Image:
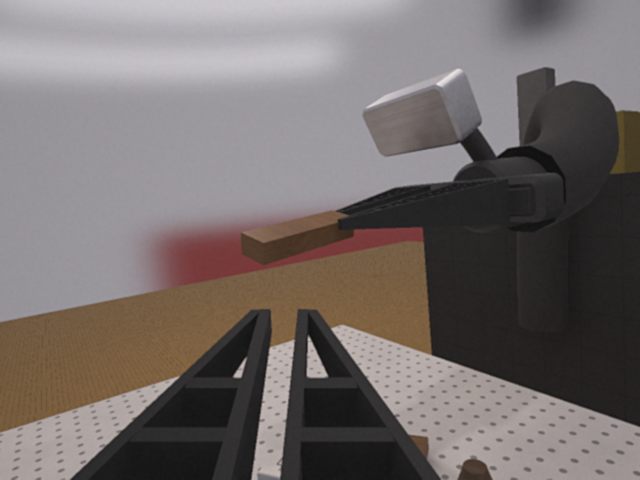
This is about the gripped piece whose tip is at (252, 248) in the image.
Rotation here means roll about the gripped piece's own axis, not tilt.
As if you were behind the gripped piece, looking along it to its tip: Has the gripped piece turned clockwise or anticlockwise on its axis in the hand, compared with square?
Anticlockwise
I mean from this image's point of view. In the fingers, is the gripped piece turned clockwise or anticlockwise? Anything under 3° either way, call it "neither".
Clockwise
